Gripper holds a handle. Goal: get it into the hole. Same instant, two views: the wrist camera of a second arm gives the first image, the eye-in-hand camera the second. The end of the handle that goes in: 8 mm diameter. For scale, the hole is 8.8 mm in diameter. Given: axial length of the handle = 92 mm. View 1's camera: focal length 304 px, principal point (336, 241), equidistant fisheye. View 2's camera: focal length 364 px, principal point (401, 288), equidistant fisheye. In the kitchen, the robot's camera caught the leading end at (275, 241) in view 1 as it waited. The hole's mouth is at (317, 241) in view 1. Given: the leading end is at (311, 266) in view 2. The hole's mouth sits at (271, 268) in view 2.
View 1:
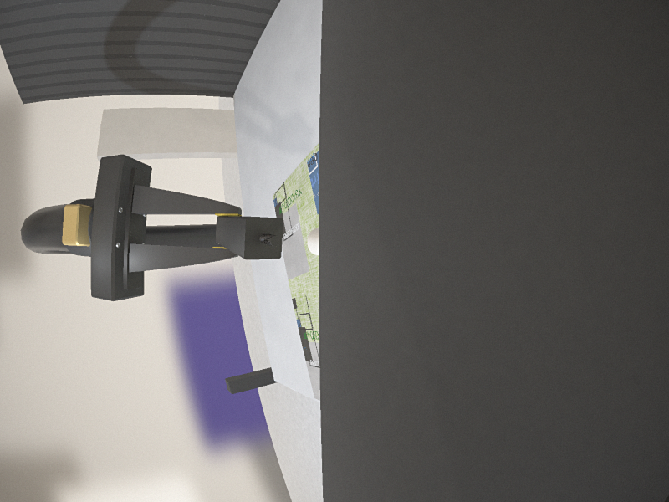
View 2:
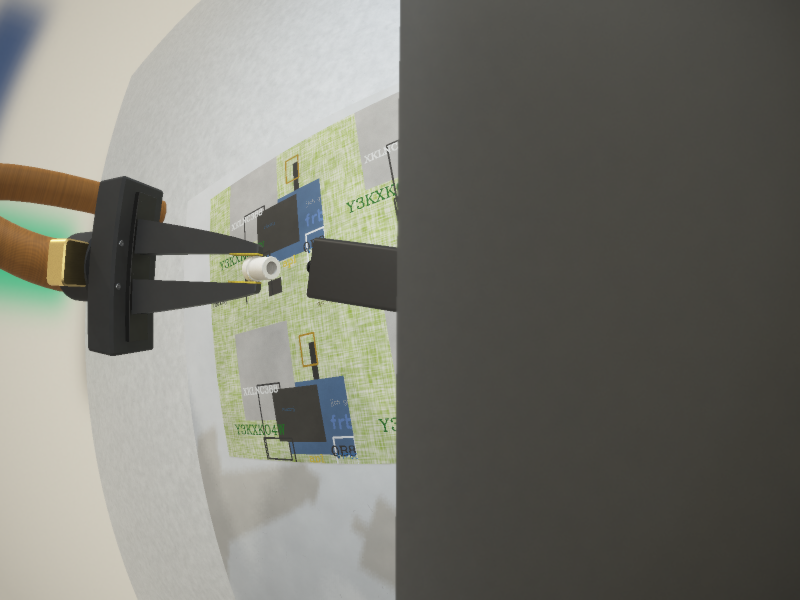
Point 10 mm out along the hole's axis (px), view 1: (307, 241)
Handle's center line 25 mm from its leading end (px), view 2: (342, 271)
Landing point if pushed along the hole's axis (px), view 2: (268, 268)
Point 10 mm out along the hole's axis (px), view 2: (280, 267)
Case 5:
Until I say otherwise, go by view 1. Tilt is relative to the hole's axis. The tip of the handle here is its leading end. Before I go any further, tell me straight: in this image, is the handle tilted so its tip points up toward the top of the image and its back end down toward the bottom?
No
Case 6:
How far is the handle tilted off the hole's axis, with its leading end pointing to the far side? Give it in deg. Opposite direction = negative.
-0.4
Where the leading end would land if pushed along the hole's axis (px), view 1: (313, 240)
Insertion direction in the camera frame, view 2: [-0.82, -0.02, 0.57]
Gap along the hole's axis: 43.5 mm
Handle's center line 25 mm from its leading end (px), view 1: (259, 237)
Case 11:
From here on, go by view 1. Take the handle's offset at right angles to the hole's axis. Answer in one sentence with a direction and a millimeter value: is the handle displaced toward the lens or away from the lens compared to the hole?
It is displaced 2.9 mm toward the lens.
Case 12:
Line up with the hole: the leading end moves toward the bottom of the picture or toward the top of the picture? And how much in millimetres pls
0.5 mm down
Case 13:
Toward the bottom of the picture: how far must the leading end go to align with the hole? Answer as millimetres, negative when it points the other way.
+0.5
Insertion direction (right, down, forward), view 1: [0.66, 0.00, -0.75]
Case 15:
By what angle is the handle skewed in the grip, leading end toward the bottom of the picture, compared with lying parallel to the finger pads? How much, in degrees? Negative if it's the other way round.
+6.8
